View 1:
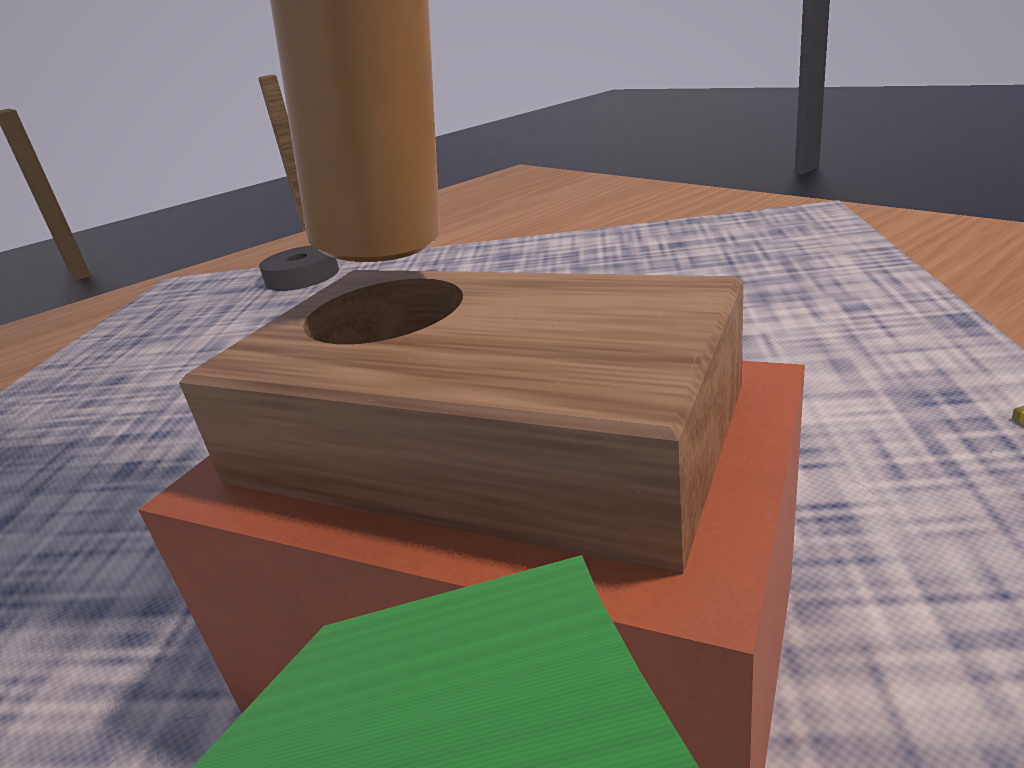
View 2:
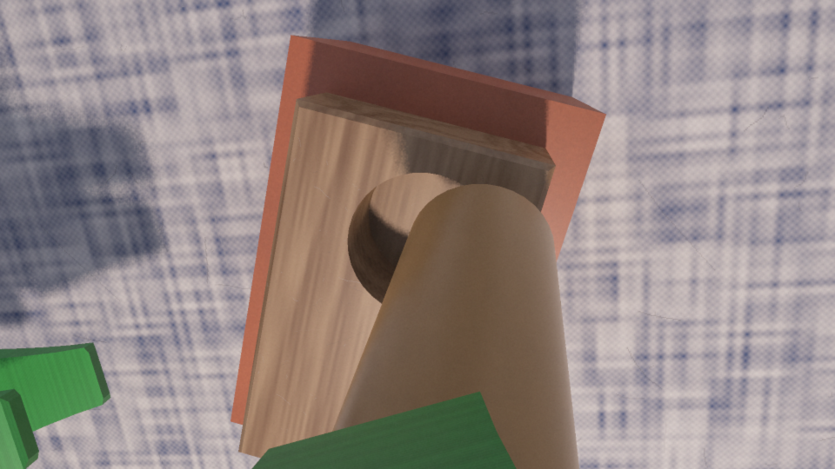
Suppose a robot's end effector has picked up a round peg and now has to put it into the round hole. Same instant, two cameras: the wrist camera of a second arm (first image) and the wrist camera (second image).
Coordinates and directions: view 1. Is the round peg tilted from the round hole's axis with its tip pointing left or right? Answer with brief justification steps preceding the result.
Tip at [375, 240]
30 mm back along its center line: [358, 80]
If it were straight, that would be at [336, 80]
The difference has a component of 22.0 px right
At about 5.61 px/mm, that's 22.0 / 5.61 = 3.9 mm
Its rear end leans asin(3.9 / 30) = 7° that way, so its tip points left
Final answer: left

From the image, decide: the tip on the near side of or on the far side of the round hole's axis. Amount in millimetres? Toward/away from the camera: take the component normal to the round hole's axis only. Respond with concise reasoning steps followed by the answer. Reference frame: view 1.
View 1: tip at [375, 240], round hole at [383, 308]
View 2: tip at [480, 247], round hole at [421, 247]
Let g be the gap along the axis, d the offset away from view 1's camera, and s the offset to the right in view 1
s ≈ 1.5 mm
In view 1 it looks 13.7 mm out along the axis: 0.94 g + 0.35 d = 13.7
In view 2 it looks -3.8 mm out along the axis: 0.34 g - 0.65 d + 0.68 s = -3.8
Solving: g = 9.9 mm, d = 12.6 mm
Final answer: 12.6 mm to the far side

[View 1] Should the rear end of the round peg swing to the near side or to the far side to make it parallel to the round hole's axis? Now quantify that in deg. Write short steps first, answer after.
If it were straight, the round peg would be seen about 75° from end-on
It's seen about 69° from end-on
Its rear end leans 75 - 69 = 6° to the near side, so its tip points to the far side
Final answer: 6° to the far side
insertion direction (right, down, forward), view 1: [0.14, 0.87, 0.47]
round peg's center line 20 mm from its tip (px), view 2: [472, 307]
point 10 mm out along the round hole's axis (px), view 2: [415, 264]
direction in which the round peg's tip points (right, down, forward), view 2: [0.16, -0.44, 0.88]
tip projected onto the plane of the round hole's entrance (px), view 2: [481, 231]
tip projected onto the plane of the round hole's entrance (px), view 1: [386, 286]
